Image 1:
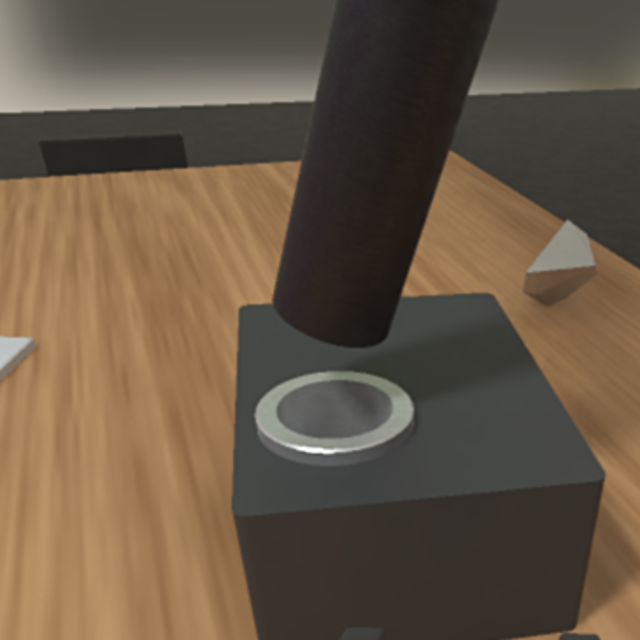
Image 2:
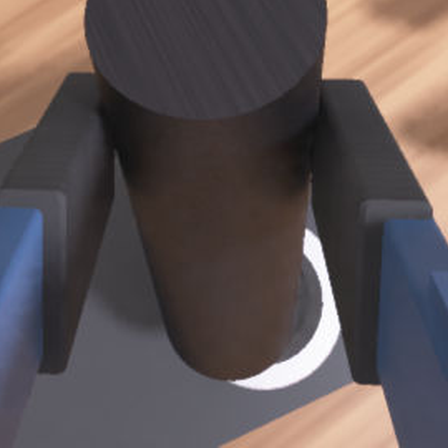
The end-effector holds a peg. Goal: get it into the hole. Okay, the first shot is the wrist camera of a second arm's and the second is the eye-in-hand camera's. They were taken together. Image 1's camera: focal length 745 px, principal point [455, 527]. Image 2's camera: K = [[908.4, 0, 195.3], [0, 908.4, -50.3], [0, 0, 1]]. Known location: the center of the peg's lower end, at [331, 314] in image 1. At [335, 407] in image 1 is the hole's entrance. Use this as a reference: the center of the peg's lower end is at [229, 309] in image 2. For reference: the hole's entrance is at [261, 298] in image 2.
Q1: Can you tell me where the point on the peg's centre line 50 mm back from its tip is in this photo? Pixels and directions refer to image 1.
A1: [398, 69]
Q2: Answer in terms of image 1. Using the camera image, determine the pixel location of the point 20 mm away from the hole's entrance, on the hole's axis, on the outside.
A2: [328, 325]
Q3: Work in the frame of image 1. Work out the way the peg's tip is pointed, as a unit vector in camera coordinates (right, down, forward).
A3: [-0.34, 0.70, 0.62]
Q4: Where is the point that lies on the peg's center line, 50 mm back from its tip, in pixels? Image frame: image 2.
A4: [221, 208]
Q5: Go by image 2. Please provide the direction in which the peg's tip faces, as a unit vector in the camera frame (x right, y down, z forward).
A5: [0.05, 0.62, 0.78]
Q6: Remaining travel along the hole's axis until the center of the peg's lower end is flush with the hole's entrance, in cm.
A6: 1.95 cm
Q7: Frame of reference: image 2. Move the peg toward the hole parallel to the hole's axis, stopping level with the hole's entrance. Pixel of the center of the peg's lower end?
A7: [229, 306]
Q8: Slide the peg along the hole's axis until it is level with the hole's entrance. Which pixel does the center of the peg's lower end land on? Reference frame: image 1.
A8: [337, 392]
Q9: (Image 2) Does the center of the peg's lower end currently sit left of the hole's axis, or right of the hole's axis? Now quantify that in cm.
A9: Left, 0.70 cm
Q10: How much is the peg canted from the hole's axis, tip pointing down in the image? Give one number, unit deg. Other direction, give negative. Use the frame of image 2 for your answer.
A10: 18.4
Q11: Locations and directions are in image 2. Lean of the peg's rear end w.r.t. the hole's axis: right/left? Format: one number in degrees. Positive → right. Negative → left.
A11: -1.3
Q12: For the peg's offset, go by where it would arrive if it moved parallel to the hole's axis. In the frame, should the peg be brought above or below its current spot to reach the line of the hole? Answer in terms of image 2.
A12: Above
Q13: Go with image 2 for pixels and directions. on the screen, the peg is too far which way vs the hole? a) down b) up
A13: a
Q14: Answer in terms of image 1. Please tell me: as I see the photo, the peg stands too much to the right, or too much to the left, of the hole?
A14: Too much to the right
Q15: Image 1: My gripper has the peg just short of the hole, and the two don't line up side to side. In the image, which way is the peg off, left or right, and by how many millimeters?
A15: Right, 0.9 mm
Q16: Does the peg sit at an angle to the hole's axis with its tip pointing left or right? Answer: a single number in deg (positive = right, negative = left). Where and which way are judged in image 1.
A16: -17.7
